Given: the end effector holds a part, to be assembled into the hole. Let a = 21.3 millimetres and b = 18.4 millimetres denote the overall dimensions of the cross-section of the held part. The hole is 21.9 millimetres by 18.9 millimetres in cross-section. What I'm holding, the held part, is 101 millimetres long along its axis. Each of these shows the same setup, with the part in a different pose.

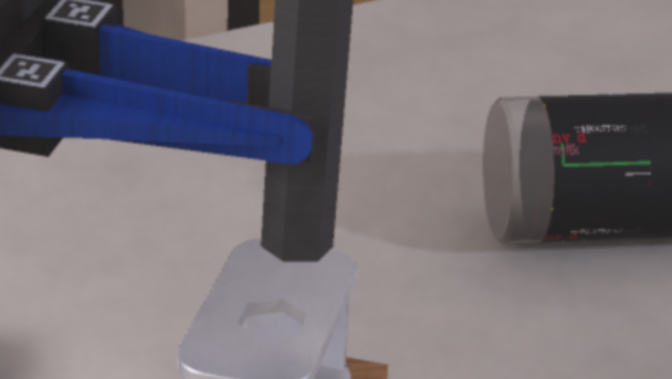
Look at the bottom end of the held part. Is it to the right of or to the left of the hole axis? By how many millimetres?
right, 6.6 mm
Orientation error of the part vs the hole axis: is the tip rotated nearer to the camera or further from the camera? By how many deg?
nearer, 7°
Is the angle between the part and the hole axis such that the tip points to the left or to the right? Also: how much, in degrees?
left, 2°
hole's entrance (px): (272, 318)
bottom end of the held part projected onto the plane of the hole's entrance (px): (294, 321)

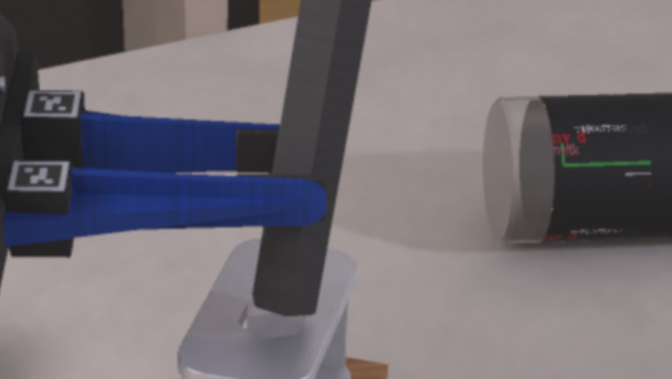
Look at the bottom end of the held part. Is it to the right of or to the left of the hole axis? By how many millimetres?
right, 3.1 mm
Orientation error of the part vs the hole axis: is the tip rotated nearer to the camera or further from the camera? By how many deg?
nearer, 17°
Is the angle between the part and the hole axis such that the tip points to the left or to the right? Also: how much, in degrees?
left, 8°
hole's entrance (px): (272, 318)
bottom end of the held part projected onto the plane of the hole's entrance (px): (282, 324)

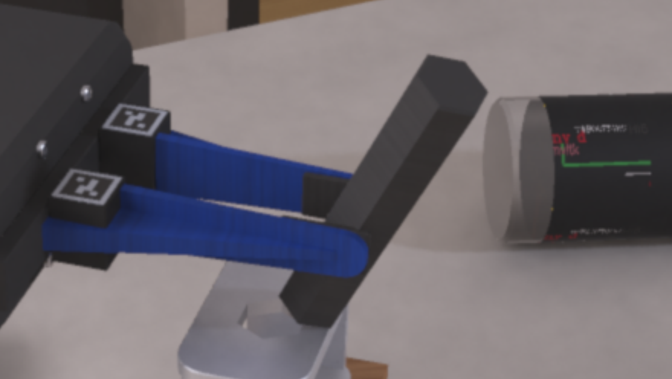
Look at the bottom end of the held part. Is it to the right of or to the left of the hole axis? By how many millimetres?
right, 11.2 mm
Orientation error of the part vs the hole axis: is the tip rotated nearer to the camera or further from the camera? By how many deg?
further, 19°
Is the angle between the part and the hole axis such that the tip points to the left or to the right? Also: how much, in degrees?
left, 19°
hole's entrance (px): (272, 318)
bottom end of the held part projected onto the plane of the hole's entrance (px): (310, 314)

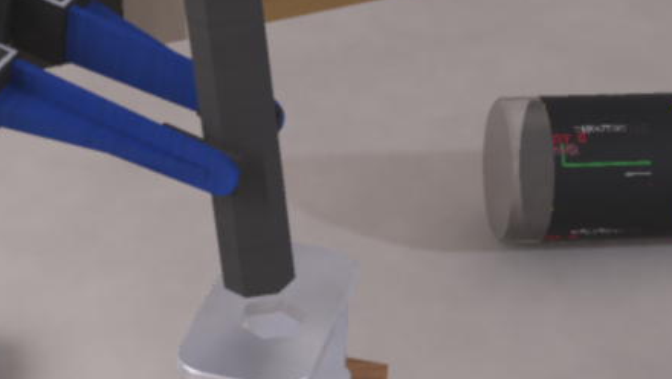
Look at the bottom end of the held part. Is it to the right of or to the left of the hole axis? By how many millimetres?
left, 3.9 mm
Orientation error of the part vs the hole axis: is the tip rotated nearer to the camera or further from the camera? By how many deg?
nearer, 12°
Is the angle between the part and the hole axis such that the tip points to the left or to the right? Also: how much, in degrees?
right, 8°
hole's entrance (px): (272, 318)
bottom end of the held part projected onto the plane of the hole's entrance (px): (259, 321)

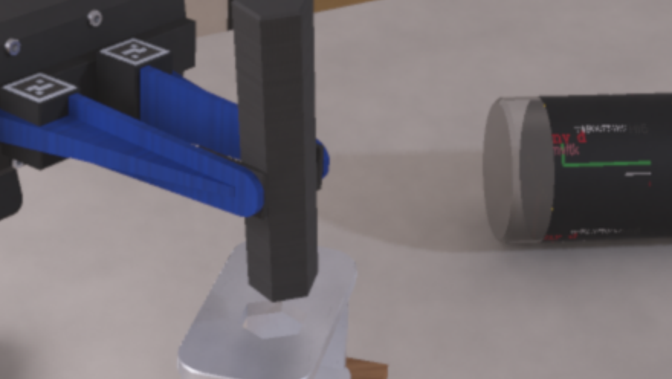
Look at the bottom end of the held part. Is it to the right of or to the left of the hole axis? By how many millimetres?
right, 3.0 mm
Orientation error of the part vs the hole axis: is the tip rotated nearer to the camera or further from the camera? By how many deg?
further, 11°
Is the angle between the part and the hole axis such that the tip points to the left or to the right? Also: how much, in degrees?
right, 3°
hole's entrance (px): (272, 318)
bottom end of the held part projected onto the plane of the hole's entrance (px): (282, 314)
